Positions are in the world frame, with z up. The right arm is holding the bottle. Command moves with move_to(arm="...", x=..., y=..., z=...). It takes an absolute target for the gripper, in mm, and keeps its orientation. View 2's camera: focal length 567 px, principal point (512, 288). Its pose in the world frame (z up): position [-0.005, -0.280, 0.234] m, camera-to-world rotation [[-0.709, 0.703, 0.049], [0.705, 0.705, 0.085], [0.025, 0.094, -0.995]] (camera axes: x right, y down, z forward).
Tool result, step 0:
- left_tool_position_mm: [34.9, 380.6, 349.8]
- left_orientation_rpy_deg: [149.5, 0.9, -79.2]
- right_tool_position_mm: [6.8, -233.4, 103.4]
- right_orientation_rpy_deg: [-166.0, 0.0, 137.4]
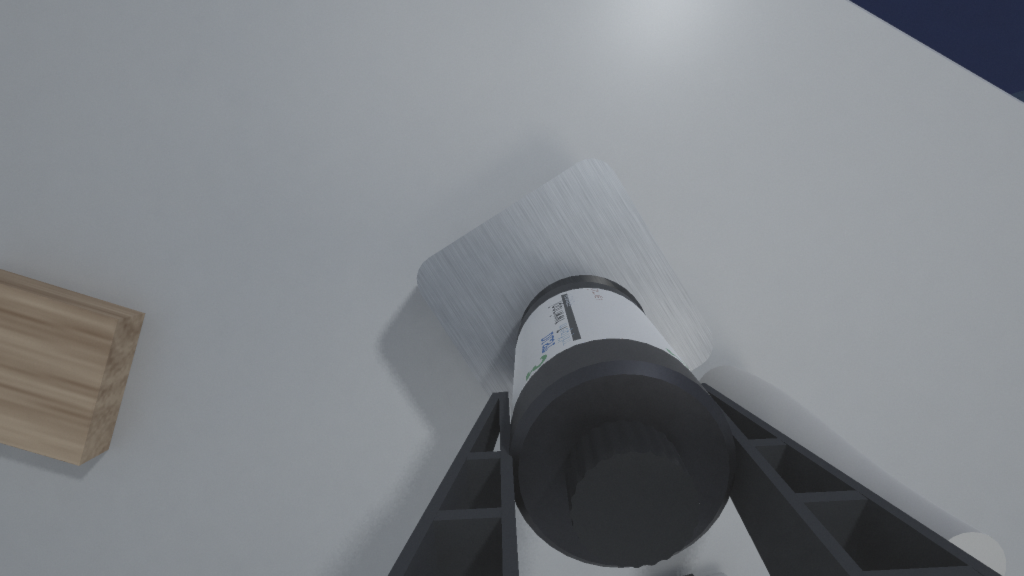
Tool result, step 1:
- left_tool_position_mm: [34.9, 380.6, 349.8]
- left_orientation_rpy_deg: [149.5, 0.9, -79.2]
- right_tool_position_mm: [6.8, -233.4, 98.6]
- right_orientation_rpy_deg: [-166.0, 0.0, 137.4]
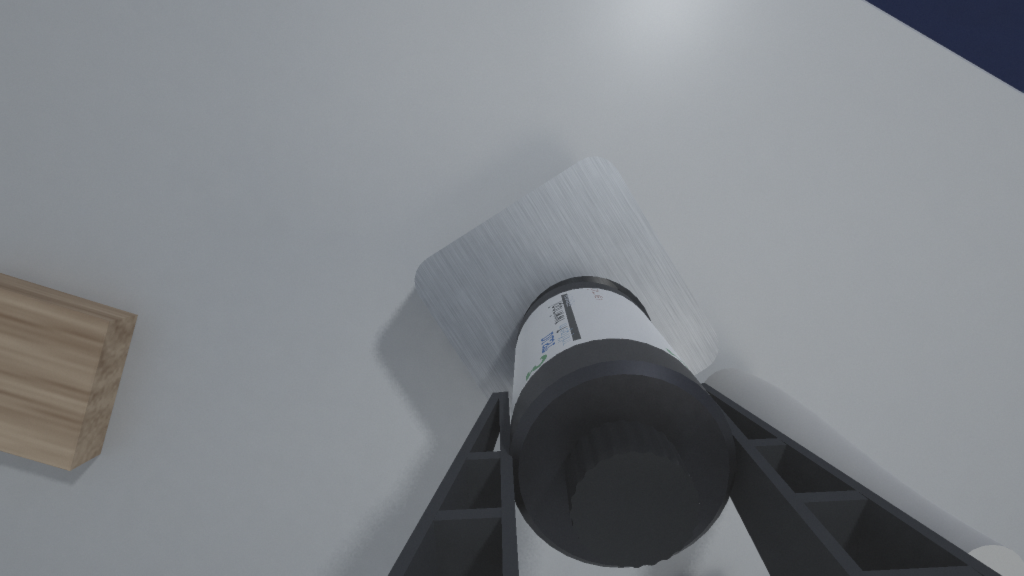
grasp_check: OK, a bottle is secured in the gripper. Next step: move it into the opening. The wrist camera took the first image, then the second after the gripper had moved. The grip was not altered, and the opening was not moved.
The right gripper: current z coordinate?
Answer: 98.6
